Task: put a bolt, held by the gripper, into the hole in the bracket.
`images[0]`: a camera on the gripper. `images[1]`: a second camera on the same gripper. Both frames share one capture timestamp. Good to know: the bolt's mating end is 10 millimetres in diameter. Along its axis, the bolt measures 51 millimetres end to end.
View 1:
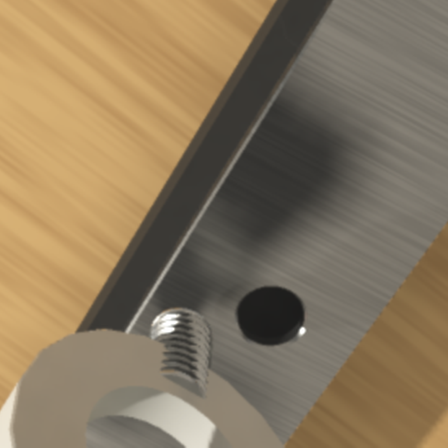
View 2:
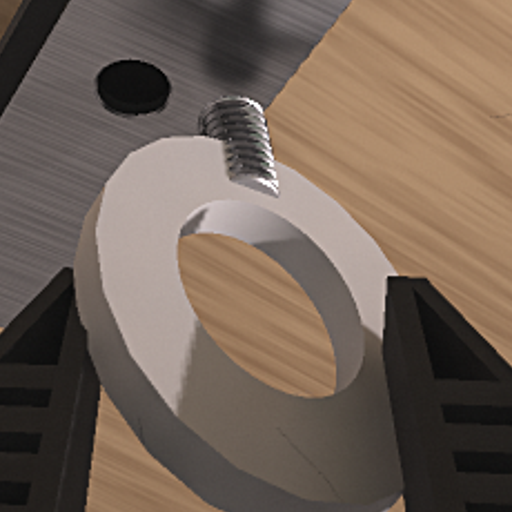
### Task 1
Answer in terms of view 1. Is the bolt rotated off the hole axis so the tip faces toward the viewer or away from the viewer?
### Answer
toward
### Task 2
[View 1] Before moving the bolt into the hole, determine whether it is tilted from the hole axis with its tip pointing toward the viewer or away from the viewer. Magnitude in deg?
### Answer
3° toward
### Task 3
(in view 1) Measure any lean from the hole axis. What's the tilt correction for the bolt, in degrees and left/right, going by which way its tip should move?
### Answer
6° left
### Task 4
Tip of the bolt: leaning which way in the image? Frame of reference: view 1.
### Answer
Right
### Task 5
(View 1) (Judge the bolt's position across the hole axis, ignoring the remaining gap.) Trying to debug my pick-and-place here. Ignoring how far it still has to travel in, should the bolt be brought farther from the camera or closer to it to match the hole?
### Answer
Farther
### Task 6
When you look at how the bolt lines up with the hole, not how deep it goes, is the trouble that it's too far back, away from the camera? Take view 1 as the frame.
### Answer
No
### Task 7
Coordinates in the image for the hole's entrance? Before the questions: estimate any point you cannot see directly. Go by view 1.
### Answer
(271, 318)
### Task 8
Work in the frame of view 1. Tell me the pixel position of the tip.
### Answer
(181, 333)
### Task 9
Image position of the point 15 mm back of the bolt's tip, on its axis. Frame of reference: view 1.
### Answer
(172, 399)
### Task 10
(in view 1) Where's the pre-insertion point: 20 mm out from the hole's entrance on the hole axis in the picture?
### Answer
(288, 398)
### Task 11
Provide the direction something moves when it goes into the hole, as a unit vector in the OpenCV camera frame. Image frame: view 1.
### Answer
[0.07, -0.26, 0.96]
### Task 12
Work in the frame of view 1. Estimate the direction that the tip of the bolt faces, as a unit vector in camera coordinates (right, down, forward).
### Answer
[0.17, -0.32, 0.93]
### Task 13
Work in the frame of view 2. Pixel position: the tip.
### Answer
(231, 120)
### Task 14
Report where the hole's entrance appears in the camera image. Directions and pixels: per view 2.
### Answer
(132, 89)
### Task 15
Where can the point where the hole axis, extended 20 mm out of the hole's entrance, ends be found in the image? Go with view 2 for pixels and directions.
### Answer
(117, 202)
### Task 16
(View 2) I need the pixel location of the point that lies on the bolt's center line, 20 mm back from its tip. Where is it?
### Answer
(248, 236)
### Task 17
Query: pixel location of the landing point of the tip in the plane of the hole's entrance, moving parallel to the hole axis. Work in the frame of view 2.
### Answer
(231, 93)
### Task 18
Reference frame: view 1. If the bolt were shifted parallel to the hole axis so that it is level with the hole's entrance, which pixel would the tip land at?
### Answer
(181, 314)
